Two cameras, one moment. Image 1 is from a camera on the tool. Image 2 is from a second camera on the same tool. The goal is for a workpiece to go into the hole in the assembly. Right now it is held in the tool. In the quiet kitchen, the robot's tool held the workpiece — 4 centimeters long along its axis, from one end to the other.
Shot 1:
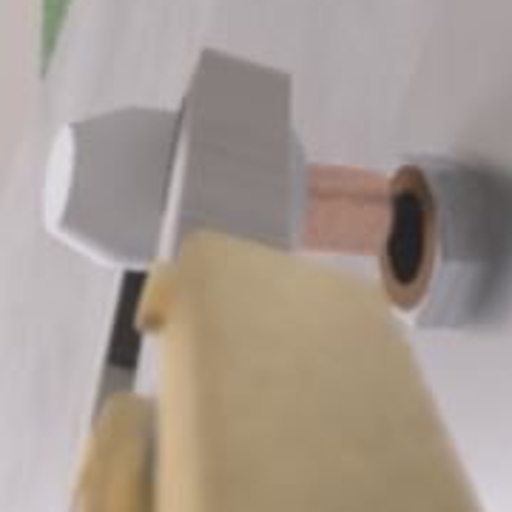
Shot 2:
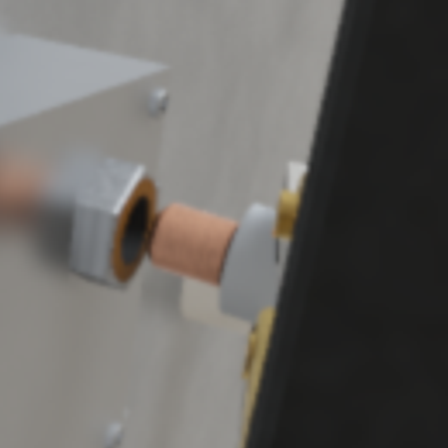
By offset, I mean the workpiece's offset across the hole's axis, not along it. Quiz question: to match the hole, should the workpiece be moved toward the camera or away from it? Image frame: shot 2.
Toward it

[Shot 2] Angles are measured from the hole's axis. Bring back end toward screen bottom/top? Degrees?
Toward screen top, 4°

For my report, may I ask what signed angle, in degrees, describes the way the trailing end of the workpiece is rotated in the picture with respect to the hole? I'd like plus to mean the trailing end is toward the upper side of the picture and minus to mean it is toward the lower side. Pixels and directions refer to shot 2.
-4°

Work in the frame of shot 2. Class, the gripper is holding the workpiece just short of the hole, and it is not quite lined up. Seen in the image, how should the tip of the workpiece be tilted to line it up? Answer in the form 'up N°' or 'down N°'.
down 4°
